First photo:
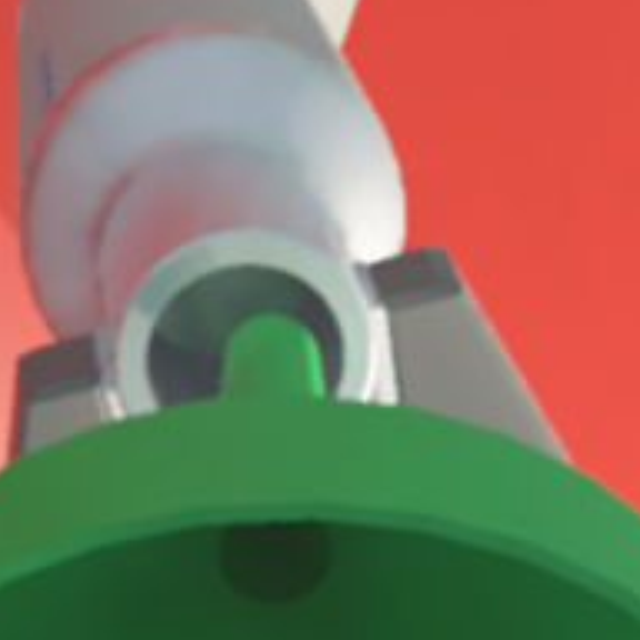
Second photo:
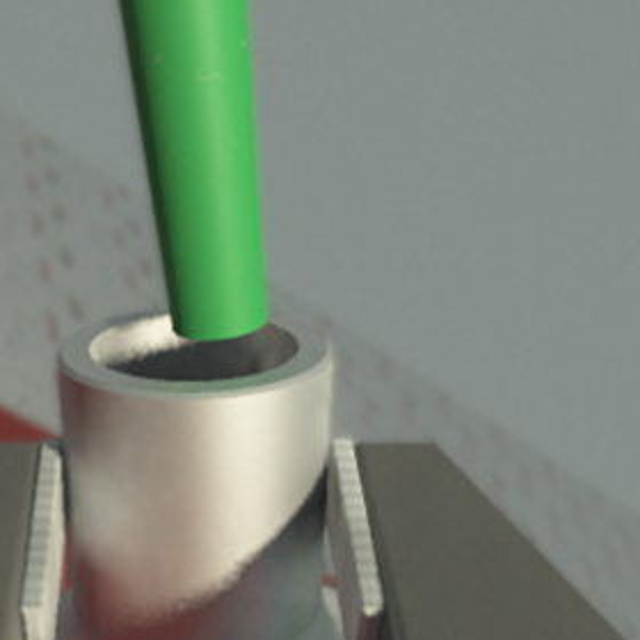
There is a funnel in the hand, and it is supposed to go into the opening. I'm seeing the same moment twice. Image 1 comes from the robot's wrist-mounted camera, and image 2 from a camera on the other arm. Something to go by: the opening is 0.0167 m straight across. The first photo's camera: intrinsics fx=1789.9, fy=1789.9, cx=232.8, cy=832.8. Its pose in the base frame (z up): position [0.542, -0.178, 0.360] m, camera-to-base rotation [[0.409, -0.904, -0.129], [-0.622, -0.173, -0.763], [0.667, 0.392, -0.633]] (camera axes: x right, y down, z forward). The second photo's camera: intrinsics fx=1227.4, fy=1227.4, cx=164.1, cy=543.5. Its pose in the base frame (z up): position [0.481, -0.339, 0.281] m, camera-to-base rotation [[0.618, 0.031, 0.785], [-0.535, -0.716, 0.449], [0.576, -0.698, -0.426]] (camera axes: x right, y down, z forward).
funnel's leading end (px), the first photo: (270, 360)
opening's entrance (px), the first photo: (245, 363)
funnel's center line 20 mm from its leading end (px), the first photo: (273, 475)
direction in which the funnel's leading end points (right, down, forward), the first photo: [0.01, -0.63, 0.78]
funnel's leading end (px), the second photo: (219, 323)
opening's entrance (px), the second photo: (193, 345)
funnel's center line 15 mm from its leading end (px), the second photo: (197, 128)
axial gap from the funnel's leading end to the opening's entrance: 1.6 mm
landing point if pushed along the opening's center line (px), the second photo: (219, 343)
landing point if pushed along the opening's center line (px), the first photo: (268, 352)

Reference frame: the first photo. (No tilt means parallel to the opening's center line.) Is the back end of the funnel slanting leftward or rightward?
It slants leftward.

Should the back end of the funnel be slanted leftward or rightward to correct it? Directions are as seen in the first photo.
It should be slanted rightward.

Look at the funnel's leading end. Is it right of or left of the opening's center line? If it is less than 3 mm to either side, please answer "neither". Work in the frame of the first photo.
neither

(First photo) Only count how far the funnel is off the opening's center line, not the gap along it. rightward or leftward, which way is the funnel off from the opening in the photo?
rightward

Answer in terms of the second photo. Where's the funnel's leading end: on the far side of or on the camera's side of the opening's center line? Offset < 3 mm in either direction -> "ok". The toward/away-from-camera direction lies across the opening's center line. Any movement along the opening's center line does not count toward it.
ok
